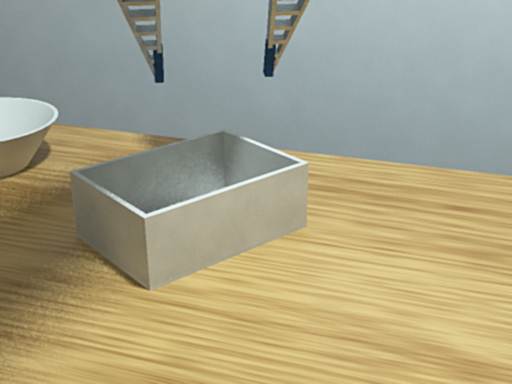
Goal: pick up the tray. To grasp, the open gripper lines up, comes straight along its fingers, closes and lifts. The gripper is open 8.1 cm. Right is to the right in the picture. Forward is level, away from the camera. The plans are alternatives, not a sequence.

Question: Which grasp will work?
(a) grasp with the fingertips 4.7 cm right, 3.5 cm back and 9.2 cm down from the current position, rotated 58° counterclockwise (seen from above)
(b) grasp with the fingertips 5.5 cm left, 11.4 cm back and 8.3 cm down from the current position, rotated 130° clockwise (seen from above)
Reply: (b)
